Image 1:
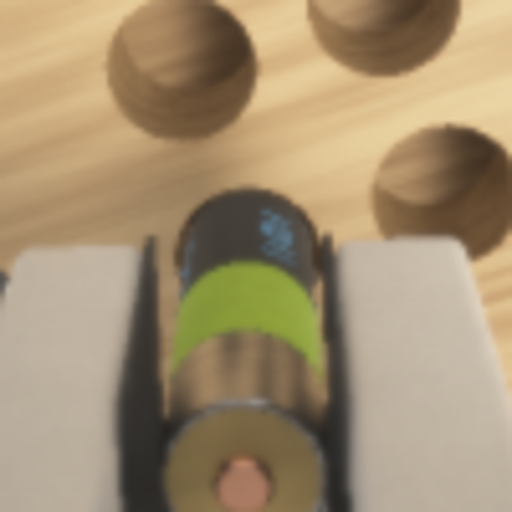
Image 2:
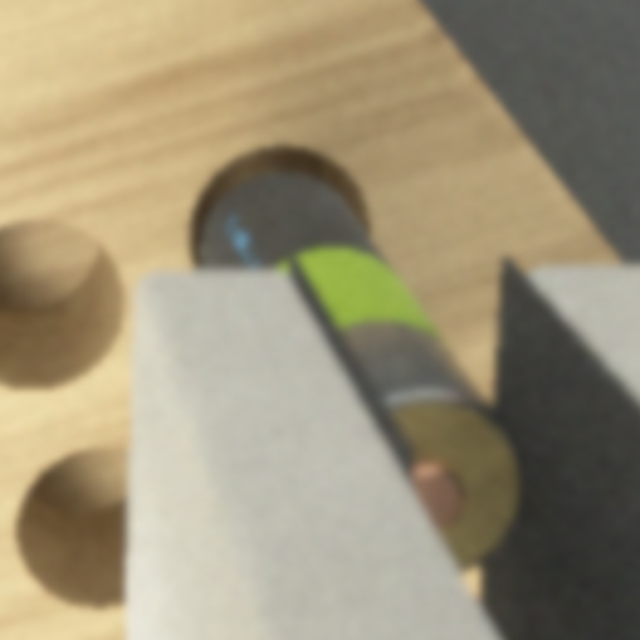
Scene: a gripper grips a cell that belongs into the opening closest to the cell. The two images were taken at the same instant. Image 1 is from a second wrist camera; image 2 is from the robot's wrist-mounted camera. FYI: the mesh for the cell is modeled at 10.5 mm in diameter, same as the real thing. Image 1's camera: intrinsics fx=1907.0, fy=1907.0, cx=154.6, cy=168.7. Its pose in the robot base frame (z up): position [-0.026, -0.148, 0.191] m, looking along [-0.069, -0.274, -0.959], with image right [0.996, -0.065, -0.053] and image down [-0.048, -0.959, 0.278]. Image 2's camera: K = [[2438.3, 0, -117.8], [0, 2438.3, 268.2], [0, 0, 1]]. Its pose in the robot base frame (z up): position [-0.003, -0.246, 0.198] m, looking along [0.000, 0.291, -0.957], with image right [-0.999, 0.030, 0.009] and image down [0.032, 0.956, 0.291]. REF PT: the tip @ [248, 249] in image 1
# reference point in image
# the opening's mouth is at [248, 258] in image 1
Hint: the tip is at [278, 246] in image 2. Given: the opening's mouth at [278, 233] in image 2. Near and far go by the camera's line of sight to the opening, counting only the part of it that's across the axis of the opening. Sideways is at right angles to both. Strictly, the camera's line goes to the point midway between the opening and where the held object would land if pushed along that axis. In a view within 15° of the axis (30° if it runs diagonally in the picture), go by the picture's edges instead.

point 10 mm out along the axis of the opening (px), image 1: [247, 299]
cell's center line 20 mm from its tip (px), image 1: [246, 337]
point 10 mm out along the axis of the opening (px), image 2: [304, 277]
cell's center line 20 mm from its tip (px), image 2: [334, 340]
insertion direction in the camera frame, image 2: [-0.01, -0.29, 0.96]
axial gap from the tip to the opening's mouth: 0.2 mm
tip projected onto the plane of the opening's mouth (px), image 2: [277, 245]
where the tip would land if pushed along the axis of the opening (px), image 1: [248, 249]
